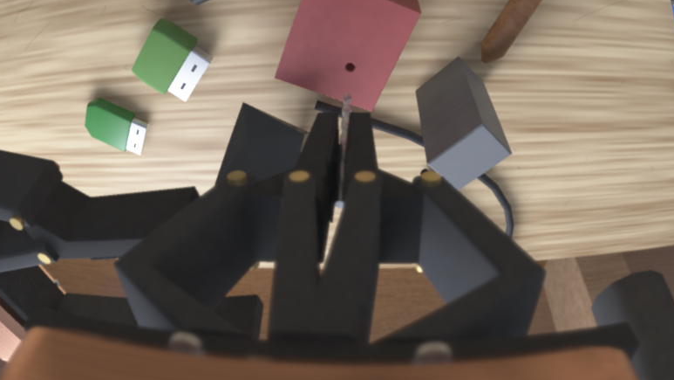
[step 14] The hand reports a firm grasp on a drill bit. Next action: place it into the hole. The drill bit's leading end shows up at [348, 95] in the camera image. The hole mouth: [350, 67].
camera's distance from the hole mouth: 19.4 cm
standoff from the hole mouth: 19.5 mm
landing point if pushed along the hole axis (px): [349, 72]
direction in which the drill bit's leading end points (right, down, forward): [0.00, -0.61, 0.79]
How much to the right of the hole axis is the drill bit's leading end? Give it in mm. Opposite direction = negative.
0.0
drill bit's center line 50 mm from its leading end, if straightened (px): [341, 181]
